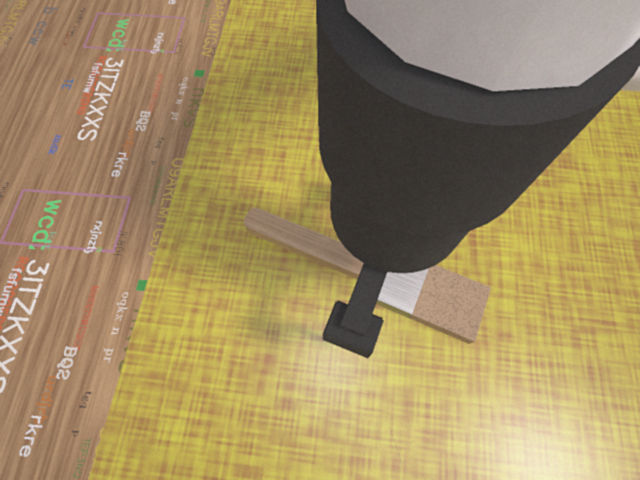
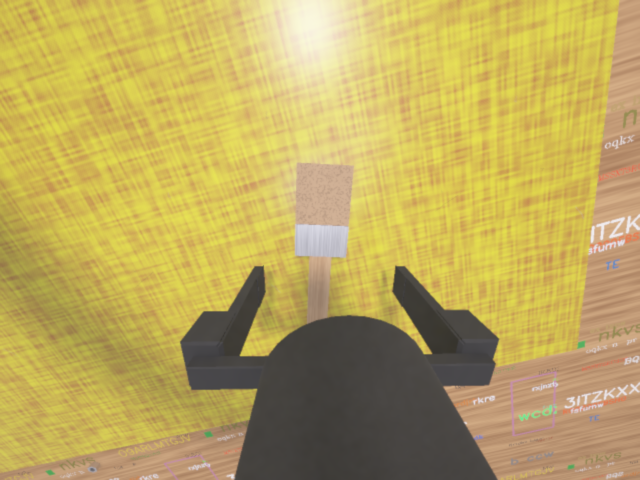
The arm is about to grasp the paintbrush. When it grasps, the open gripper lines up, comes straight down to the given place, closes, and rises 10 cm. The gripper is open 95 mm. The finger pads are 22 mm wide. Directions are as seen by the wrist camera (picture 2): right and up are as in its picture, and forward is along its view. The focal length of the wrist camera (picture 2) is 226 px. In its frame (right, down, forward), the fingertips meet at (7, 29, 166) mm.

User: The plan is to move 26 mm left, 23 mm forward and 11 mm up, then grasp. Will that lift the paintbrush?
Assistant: Yes

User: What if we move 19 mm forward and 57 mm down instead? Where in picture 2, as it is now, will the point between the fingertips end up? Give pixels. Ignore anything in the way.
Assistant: (328, 344)

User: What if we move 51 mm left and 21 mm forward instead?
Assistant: (267, 274)
